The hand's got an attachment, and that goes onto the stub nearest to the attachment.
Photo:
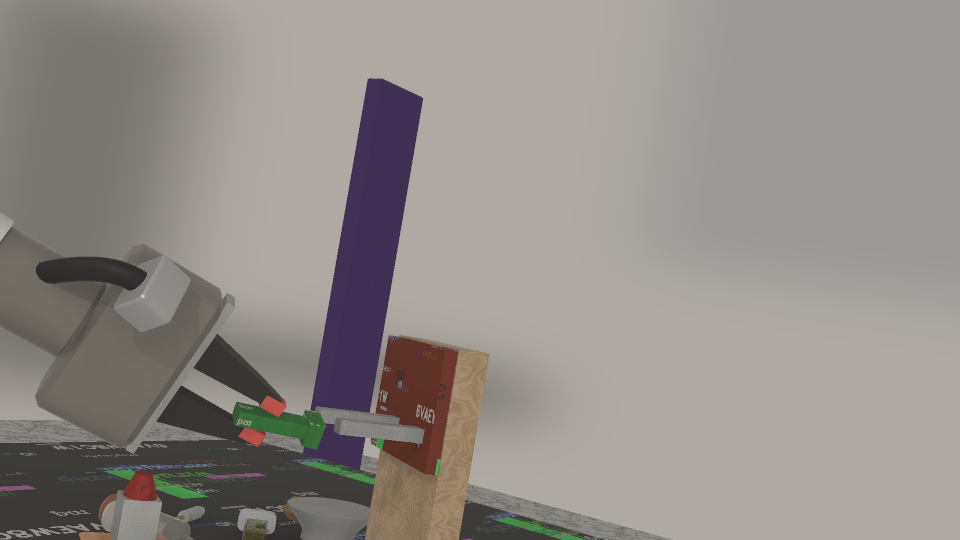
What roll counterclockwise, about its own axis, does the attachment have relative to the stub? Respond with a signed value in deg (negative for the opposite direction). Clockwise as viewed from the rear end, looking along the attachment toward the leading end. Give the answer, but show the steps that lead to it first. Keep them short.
Across its leading end, its midline runs from (314, 442) to (323, 419)
Matched to the stub, that would run from (315, 443) to (322, 417)
So it's rolled about 18° clockwise
So: -18
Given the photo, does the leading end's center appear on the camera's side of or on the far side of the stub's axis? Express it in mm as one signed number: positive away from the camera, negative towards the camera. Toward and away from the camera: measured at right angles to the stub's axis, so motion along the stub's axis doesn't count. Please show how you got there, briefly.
Leading end at (318, 430), stub at (337, 425)
Gap along the axis ≈ 9.2 mm
Pushed straight on, it lands at (332, 432)
Its miss has a component of 4.7 px away from the camera
Scale that way ≈ 0.47 px/mm
Offset = 4.7 / 0.47 = 10.0 mm
So: 10.0
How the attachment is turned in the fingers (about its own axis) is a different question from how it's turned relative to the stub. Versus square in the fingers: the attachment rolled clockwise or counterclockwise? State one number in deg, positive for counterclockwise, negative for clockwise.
1
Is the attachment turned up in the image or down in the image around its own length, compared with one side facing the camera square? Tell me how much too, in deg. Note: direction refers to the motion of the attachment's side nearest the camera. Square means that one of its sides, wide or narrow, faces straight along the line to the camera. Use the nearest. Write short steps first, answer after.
Across its leading end, its midline runs from (314, 442) to (323, 419)
Square to the camera, that would run from (315, 444) to (321, 417)
So it's rolled about 24° down in the image
So: Down, 24°
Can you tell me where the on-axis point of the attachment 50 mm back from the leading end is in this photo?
(244, 415)
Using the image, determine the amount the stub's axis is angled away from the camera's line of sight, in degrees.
72°
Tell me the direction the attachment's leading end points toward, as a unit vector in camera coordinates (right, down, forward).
[0.88, 0.26, 0.40]
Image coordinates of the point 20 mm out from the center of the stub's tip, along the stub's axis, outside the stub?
(307, 422)
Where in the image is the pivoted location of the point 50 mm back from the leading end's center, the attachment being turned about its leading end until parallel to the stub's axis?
(242, 422)
